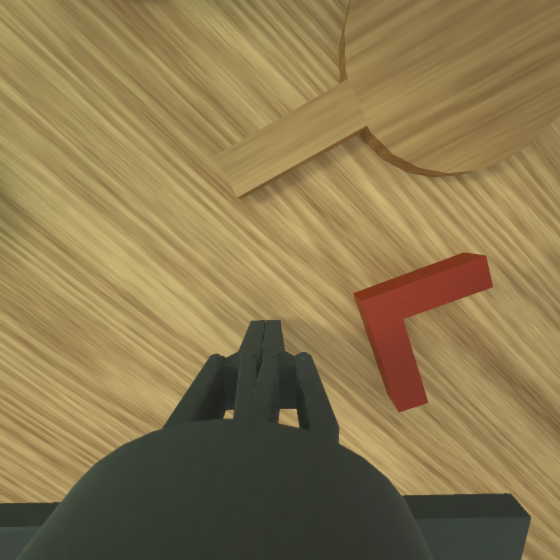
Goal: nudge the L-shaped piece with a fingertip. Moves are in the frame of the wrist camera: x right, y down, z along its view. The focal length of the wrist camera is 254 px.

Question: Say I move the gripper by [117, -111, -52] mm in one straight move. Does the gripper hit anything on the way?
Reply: No.

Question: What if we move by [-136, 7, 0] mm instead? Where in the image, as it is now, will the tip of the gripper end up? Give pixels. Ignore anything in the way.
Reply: [62, 345]

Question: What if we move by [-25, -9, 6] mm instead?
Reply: [229, 320]
